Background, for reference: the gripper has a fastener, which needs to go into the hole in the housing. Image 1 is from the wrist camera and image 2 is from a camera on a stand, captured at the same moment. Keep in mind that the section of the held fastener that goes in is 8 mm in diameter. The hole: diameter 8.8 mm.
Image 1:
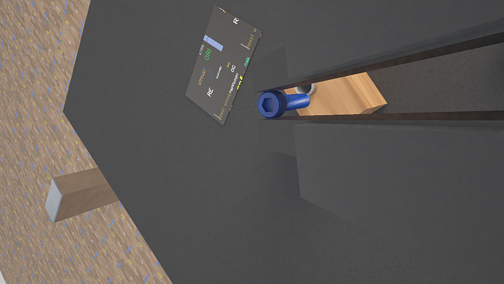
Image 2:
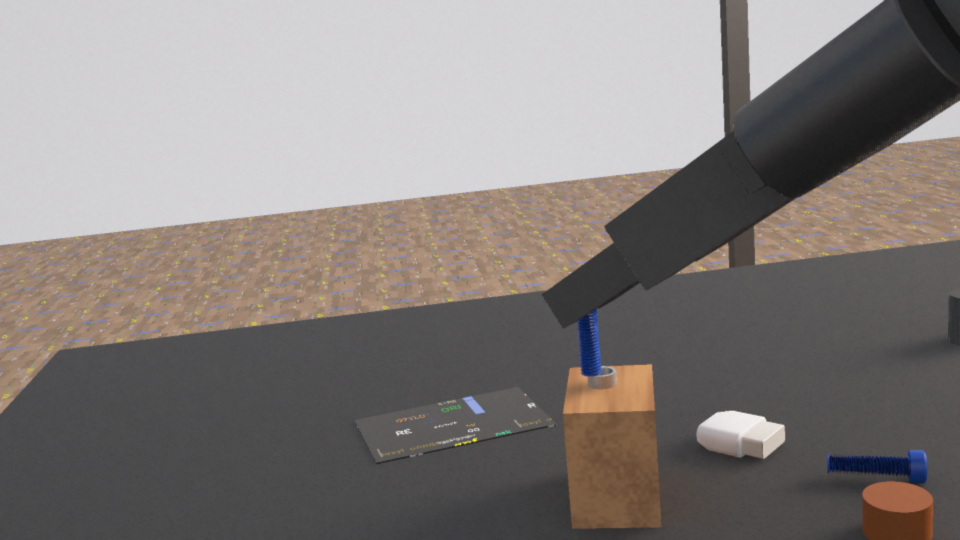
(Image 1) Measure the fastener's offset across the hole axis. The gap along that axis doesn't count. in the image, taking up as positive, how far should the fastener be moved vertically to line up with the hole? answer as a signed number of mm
+7.7 mm

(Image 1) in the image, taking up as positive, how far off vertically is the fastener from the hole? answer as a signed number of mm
-7.7 mm
